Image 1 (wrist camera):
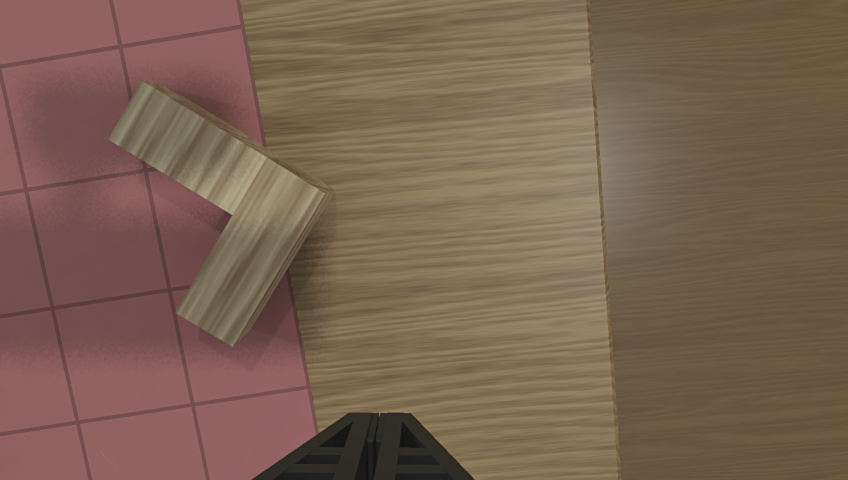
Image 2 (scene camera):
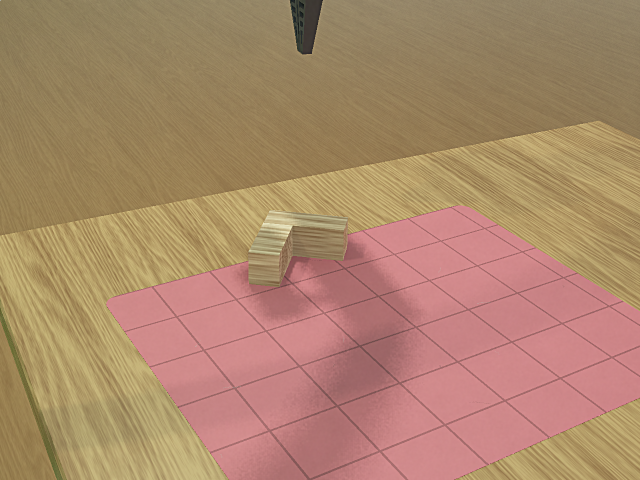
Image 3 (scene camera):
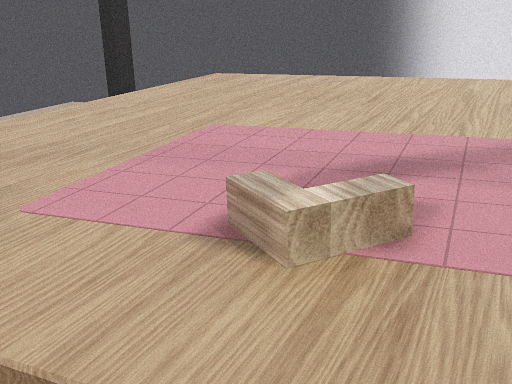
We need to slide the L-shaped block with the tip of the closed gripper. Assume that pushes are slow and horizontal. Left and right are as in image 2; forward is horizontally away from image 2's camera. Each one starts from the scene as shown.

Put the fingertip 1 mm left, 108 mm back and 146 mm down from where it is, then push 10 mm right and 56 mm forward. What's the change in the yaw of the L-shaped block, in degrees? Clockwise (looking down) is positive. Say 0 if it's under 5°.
-26

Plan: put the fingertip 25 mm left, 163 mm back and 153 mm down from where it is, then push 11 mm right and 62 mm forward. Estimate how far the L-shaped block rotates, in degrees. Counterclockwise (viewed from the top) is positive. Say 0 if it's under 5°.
0

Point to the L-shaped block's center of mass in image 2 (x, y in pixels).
(291, 243)

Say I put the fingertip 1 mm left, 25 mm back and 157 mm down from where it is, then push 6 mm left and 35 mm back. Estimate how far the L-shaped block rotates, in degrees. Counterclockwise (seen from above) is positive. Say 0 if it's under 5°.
0
